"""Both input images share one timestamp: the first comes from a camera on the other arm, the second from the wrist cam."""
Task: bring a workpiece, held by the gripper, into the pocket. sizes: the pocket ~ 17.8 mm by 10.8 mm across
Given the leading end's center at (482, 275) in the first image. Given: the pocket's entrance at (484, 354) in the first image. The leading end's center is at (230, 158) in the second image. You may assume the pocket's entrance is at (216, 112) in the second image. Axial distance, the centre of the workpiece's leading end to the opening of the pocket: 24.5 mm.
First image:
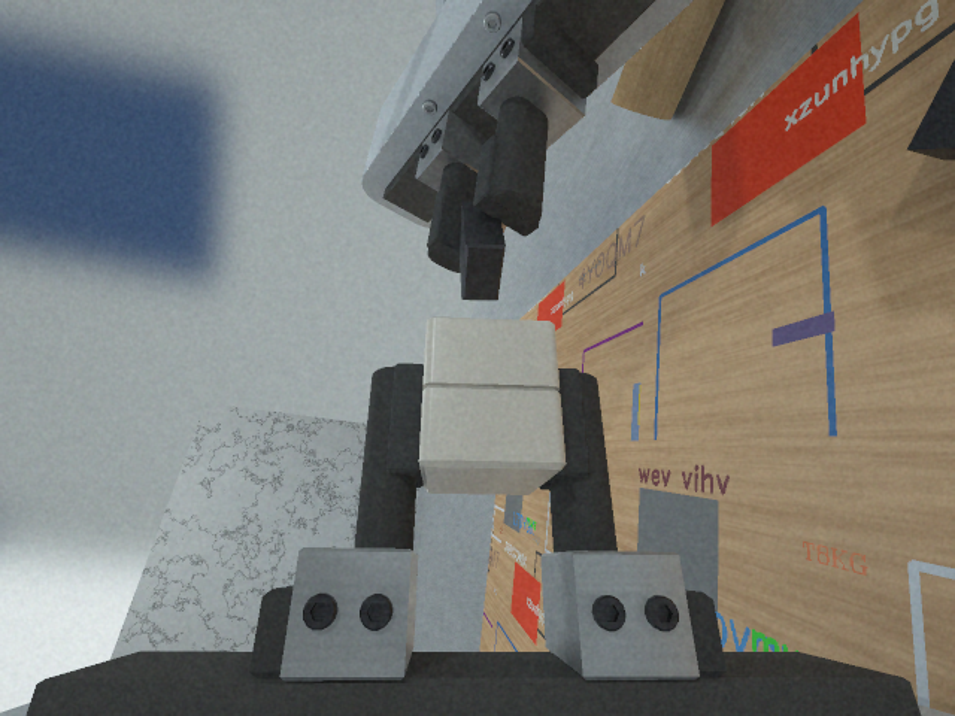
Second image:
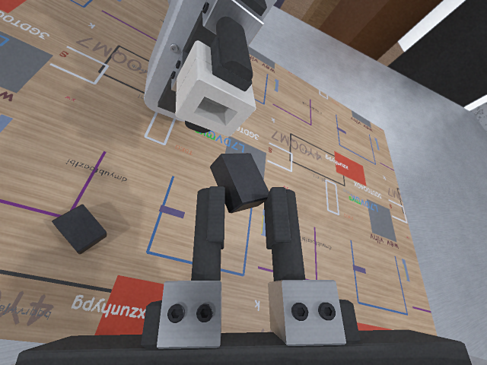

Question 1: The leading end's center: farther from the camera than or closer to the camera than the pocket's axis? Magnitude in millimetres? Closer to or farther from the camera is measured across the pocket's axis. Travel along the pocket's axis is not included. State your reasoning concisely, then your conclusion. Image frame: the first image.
The first image: leading end at (482, 275), pocket at (484, 354)
The second image: leading end at (230, 158), pocket at (216, 112)
Let g be the gap along the axis, d the offset away from the first image's camera, and s the offset to the right in the first image
s ≈ -0.2 mm
In the first image it looks 19.7 mm out along the axis: 0.9 g - 0.43 d = 19.7
In the second image it looks 19.4 mm out along the axis: 0.69 g + 0.45 d + 0.56 s = 19.4
Solving: g = 24.6 mm, d = 5.7 mm
Answer: 5.7 mm farther
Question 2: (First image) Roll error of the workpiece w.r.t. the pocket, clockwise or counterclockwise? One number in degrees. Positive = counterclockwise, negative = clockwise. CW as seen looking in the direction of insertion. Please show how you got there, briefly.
Across its leading end, its midline runs from (466, 274) to (499, 275)
Matched to the pocket, that would run from (466, 275) to (499, 275)
So it's rolled about 1° counterclockwise
Answer: 1
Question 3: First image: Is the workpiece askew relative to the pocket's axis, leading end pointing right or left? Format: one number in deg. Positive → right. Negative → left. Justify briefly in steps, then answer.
Leading end at (482, 275)
20 mm back along its center line: (478, 234)
If it were straight, that would be at (482, 213)
The difference has a component of 4.5 px left
At about 3.64 px/mm, that's 4.5 / 3.64 = 1.2 mm
Its back end leans asin(1.2 / 20) = 3° that way, so its leading end points right
Answer: 3
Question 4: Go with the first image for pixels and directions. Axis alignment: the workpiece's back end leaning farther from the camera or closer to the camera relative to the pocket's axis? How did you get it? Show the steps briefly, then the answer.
Leading end at (482, 275)
20 mm back along its center line: (478, 234)
If it were straight, that would be at (482, 213)
The difference has a component of 17.1 px farther from the camera
At about 2.53 px/mm, that's 17.1 / 2.53 = 6.8 mm
Its back end leans asin(6.8 / 20) = 20° that way, so its leading end points closer to the camera
Answer: Farther
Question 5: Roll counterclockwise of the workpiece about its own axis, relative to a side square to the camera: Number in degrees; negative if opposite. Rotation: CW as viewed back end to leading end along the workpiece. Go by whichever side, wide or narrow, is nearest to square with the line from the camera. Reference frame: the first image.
10
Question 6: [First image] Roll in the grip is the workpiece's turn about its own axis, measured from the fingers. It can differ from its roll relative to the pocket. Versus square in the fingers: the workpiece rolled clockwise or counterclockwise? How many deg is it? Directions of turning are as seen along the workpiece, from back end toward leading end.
34° clockwise
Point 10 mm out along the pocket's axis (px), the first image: (483, 314)
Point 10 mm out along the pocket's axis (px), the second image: (217, 128)
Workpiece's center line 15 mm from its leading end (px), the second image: (243, 189)
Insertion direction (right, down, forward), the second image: [-0.10, -0.88, 0.47]
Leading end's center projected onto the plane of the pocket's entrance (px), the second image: (225, 117)
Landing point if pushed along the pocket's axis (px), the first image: (483, 364)
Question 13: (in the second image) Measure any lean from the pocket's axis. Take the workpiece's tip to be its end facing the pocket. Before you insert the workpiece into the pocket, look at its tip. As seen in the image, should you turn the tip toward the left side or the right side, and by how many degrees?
The right side, 17 degrees
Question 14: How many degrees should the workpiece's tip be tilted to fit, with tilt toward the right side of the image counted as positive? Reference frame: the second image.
17°
